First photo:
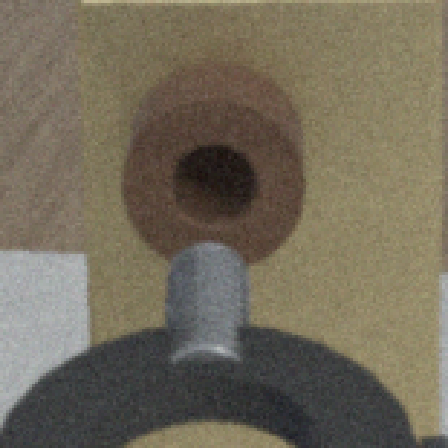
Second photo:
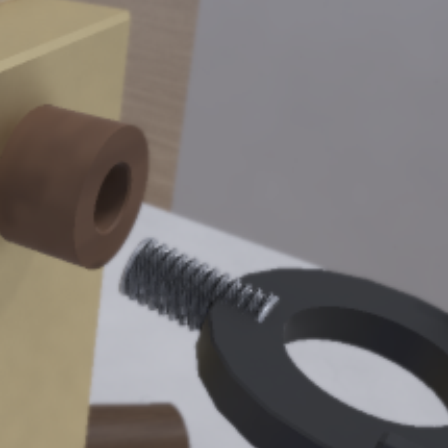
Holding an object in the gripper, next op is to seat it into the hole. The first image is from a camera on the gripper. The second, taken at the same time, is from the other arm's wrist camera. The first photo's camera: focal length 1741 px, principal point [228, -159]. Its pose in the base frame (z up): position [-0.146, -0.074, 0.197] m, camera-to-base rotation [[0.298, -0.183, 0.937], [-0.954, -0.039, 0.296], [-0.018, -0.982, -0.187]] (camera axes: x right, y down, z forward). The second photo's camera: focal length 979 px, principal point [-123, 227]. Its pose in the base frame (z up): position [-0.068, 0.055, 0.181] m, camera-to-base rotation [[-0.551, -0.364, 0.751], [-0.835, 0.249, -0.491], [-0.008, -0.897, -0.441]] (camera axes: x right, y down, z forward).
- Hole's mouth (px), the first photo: [213, 186]
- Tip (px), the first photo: [207, 276]
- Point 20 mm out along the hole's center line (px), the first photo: [205, 277]
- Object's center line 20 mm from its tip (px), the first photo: [205, 416]
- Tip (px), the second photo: [134, 265]
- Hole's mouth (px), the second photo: [113, 198]
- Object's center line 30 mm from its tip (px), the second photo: [394, 392]
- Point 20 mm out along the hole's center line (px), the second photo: [283, 248]
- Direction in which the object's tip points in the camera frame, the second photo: [-0.77, -0.42, 0.49]
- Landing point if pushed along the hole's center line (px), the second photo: [105, 255]
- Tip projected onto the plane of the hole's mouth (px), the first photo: [209, 259]
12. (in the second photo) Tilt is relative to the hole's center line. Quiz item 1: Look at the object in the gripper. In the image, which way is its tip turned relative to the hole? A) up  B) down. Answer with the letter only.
A
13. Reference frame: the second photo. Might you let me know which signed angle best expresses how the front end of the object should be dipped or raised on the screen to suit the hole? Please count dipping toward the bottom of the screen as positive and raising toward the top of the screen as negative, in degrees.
+7.7°
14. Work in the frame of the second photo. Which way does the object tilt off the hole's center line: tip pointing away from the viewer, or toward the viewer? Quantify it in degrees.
Toward, 5.8 degrees
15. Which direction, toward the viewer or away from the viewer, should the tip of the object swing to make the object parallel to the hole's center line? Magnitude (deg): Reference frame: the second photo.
Away, 5.8 degrees
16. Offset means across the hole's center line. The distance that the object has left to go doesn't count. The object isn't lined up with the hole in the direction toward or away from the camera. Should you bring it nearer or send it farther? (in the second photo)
Nearer
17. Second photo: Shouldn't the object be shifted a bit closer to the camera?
Yes
